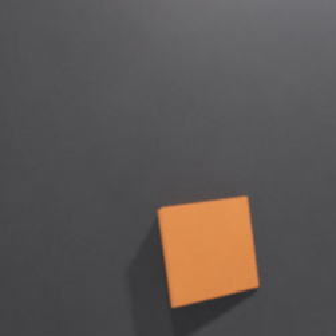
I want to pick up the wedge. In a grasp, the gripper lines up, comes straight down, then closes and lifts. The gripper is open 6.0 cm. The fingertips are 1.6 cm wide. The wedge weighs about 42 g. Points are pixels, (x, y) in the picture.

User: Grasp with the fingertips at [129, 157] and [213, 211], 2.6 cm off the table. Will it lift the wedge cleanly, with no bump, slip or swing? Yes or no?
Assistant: No
